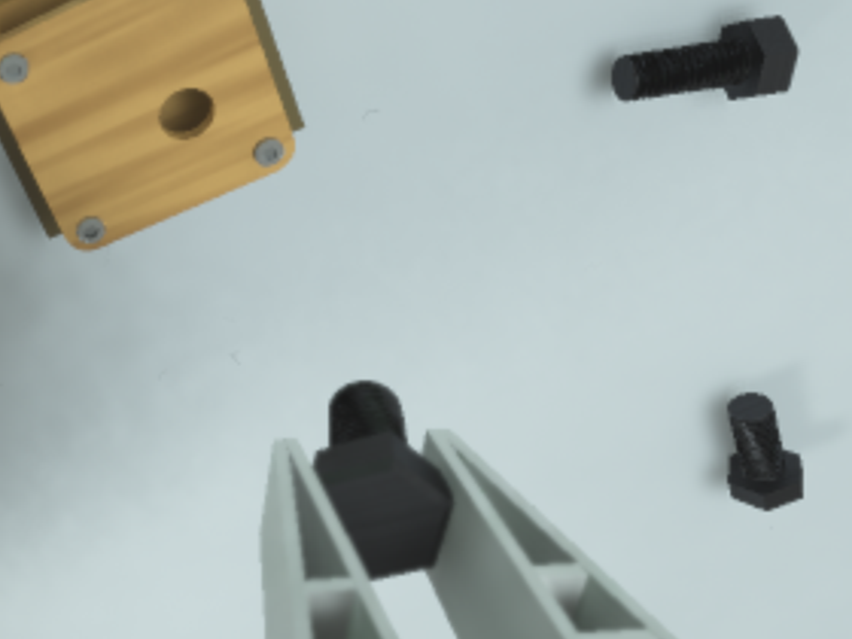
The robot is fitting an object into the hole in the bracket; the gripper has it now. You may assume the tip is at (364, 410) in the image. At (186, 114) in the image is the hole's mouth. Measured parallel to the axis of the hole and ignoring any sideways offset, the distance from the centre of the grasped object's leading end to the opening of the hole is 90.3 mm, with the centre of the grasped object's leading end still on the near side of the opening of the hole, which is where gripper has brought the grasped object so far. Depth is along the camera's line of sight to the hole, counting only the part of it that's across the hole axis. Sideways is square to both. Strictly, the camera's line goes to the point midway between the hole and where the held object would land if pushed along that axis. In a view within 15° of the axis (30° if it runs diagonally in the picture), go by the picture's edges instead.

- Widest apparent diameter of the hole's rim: 58 px
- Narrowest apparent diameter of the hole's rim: 49 px
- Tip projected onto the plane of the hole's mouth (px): (212, 126)
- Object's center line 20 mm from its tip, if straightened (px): (417, 508)
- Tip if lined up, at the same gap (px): (330, 396)
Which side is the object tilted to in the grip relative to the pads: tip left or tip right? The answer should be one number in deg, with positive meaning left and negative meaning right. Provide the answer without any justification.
-17
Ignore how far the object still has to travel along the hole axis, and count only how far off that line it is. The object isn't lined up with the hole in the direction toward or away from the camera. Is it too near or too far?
Too far
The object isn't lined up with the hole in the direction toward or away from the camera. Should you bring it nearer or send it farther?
Nearer
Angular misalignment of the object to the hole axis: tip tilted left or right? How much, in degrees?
10° right
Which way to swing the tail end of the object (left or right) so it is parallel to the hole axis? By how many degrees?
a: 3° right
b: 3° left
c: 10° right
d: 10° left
c
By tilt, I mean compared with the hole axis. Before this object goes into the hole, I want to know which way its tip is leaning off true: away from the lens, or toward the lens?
Away from the lens
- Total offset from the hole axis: 0.0060 m
